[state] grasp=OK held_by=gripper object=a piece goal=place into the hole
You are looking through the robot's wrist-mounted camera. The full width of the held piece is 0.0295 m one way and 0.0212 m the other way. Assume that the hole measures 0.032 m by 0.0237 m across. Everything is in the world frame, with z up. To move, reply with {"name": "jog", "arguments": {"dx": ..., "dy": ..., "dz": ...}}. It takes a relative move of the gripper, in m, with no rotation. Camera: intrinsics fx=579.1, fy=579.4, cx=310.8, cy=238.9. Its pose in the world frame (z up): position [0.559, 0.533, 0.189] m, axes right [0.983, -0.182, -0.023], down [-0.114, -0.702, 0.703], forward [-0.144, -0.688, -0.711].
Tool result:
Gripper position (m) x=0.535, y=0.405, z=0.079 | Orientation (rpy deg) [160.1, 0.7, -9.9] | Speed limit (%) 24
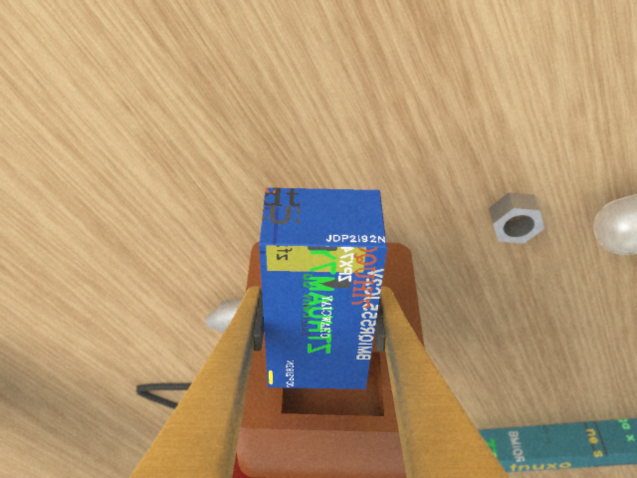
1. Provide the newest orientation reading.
[160.1, 0.7, -9.9]

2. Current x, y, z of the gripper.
x=0.535, y=0.405, z=0.079

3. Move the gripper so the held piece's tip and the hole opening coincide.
{"name": "jog", "arguments": {"dx": 0.003, "dy": -0.011, "dz": 0.002}}
